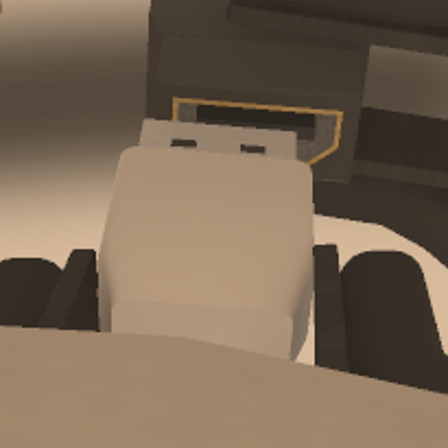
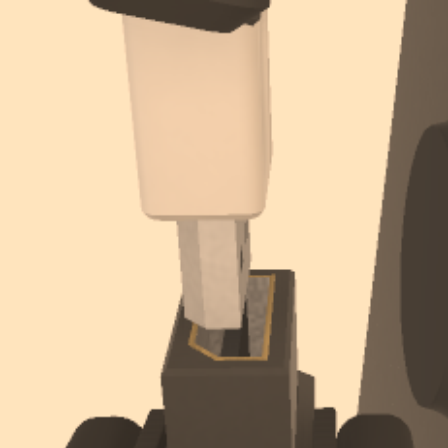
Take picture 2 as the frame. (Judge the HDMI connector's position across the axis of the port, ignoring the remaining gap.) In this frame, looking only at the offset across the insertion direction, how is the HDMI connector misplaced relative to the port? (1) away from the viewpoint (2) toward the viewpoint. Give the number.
1
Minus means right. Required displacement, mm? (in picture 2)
-1 mm
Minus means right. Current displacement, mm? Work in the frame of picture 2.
1 mm
